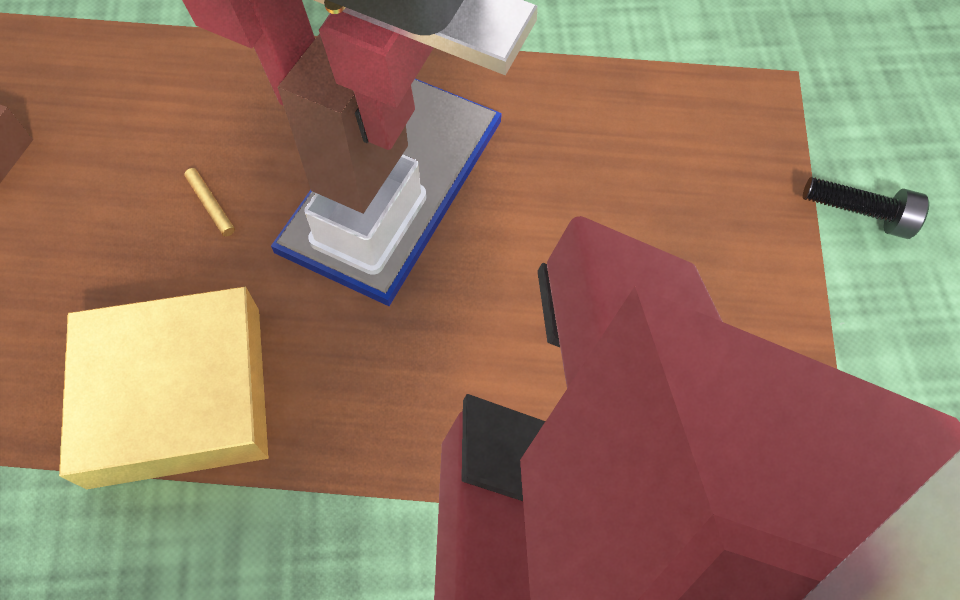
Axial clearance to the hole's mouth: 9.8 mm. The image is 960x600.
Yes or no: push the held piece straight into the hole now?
Yes. It's lined up and straight, so slide it straight in.
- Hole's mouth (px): (362, 185)
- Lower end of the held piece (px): (360, 168)
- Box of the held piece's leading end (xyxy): [311, 124, 408, 214]
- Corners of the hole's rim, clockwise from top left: (357, 138), (414, 162), (367, 236), (307, 209)
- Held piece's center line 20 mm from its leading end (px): (353, 133)
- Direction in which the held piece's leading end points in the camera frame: [-0.01, 0.43, 0.90]
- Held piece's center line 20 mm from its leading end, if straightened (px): (353, 133)
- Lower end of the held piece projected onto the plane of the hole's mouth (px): (363, 183)
